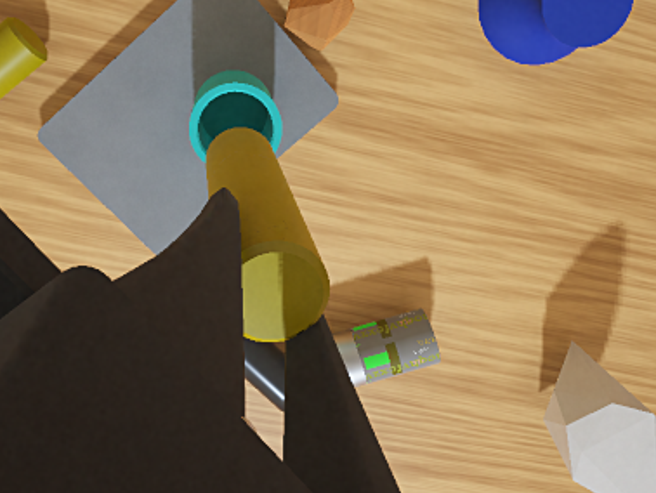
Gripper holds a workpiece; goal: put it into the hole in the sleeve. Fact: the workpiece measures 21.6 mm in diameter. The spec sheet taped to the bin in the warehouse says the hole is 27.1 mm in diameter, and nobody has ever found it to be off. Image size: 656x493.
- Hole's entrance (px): (235, 129)
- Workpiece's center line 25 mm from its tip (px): (246, 185)
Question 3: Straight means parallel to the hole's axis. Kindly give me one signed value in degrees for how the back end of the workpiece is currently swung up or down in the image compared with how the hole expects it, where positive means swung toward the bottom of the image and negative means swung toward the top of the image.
+3°
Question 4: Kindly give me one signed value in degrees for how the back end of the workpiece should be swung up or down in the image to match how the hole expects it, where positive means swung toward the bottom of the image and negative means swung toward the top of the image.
-3°
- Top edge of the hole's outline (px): (235, 91)
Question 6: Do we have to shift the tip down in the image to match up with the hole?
No
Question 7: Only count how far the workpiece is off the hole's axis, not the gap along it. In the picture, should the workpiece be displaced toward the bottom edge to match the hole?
No
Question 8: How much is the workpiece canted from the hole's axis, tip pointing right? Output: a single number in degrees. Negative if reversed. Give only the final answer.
-3
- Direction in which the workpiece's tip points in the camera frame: [-0.11, -0.32, 0.94]
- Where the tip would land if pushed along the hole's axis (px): (237, 139)
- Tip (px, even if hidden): (239, 159)
